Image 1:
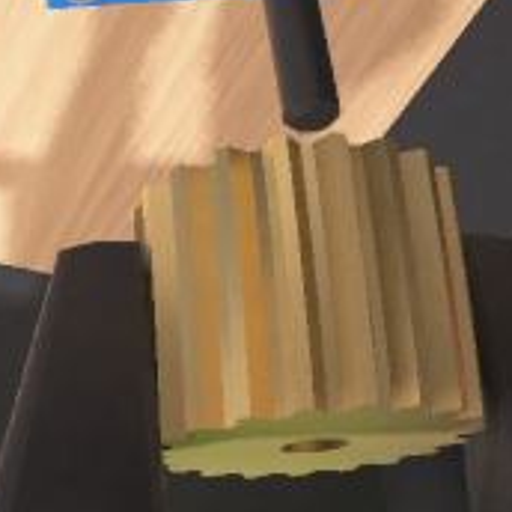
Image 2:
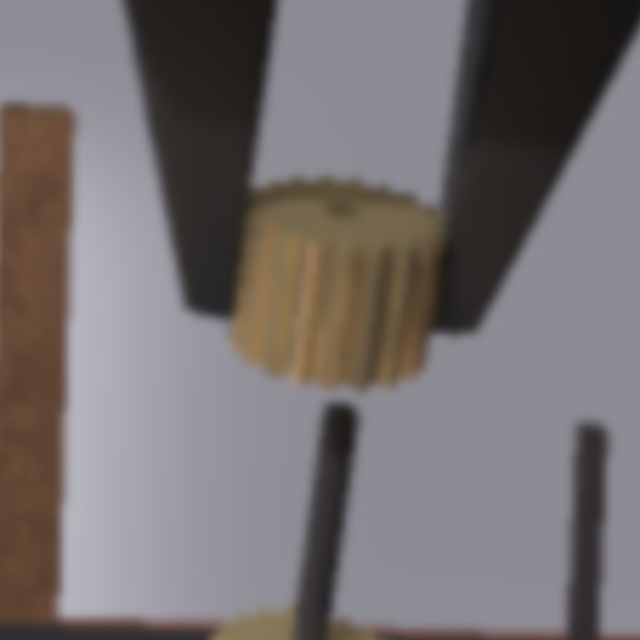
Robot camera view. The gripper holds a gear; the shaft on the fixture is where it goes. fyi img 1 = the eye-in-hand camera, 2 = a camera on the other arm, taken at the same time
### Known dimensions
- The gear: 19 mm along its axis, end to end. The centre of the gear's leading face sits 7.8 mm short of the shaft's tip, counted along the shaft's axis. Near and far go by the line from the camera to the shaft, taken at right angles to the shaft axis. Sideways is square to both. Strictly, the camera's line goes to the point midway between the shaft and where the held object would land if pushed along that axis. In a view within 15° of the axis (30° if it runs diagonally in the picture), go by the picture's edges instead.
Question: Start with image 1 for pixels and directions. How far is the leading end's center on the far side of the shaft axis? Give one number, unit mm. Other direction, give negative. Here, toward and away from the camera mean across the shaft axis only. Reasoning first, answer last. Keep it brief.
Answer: Image 1: leading end at (293, 205), shaft at (312, 122)
Image 2: leading end at (326, 349), shaft at (342, 406)
Let g be the gap along the axis, d the offset away from image 1's camera, and s the offset to the right in image 1
s ≈ -2.7 mm
In image 1 it looks 6.2 mm out along the axis: 0.88 g + 0.47 d + 0.01 s = 6.2
In image 2 it looks 7.0 mm out along the axis: 0.93 g - 0.31 d + 0.21 s = 7.0
Solving: g = 7.7 mm, d = -1.2 mm
Answer: -1.2
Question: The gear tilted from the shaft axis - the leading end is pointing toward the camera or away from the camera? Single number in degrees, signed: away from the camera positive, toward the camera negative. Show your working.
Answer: If it were straight, the gear would be seen about 66° from end-on
It's seen about 68° from end-on
Its tail end leans 68 - 66 = 2° away from the camera, so its leading end points toward the camera
Answer: -2
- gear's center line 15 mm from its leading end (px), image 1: (311, 389)
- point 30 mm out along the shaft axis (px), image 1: (362, 480)
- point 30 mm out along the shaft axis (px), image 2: (372, 190)
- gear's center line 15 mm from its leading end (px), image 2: (340, 242)
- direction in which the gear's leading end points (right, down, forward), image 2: [-0.07, 0.93, 0.36]
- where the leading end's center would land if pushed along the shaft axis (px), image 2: (319, 404)
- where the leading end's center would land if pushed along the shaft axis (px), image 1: (279, 120)
